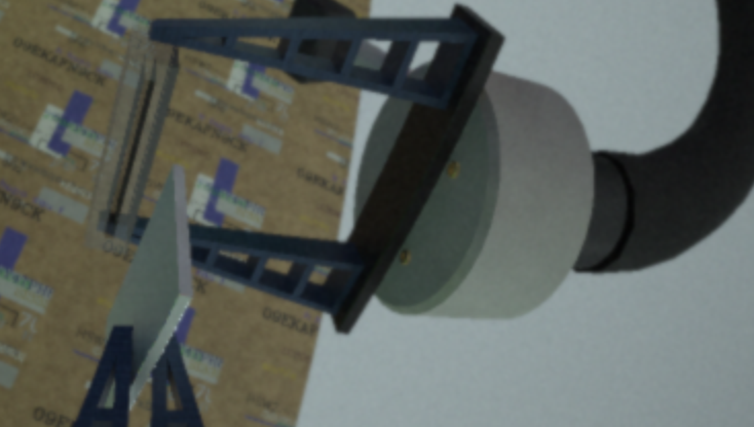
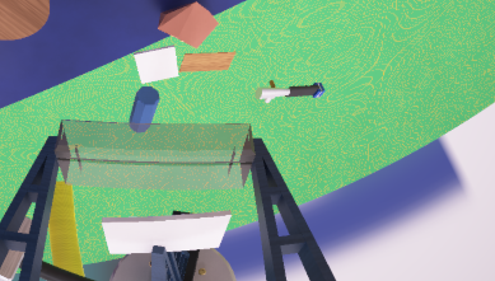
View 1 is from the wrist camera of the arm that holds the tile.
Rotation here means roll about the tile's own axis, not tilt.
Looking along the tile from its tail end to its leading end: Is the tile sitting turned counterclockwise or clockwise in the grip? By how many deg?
Clockwise, 17°
